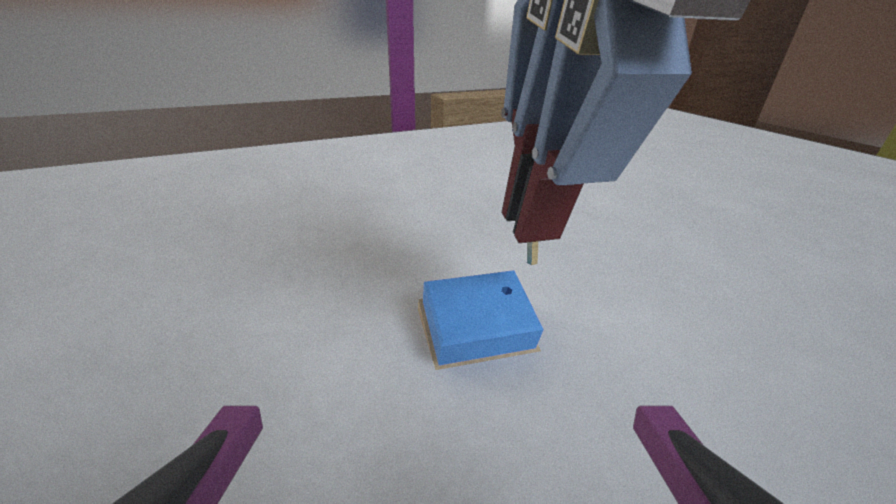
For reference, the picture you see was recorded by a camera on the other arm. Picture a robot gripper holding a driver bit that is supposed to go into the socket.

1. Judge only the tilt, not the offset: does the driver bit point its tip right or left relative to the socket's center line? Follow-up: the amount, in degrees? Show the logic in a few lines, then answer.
Tip at (532, 262)
10 mm back along its center line: (532, 248)
If it were straight, that would be at (536, 249)
The difference has a component of 3.9 px left
At about 1.88 px/mm, that's 3.9 / 1.88 = 2.1 mm
Its rear end leans asin(2.1 / 10) = 12° that way, so its tip points right
Final answer: 12° right
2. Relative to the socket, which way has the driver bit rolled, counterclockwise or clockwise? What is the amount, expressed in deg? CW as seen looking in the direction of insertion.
Unclear from this view: somewhere between 19° clockwise and 10° counterclockwise. I'd look again from closer, or from another side.
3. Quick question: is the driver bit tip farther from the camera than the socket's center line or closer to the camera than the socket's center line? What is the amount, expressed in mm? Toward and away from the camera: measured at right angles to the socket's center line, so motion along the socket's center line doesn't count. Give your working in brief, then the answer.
Tip at (532, 262), socket at (506, 290)
Gap along the axis ≈ 21.5 mm
Pushed straight in, it lands at (524, 287)
Its miss has a component of 8.0 px farther from the camera
Scale that way ≈ 1.23 px/mm
Offset = 8.0 / 1.23 = 6.5 mm
Final answer: 6.5 mm farther
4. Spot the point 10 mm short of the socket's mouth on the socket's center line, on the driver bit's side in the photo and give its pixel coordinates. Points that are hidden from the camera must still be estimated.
(510, 279)
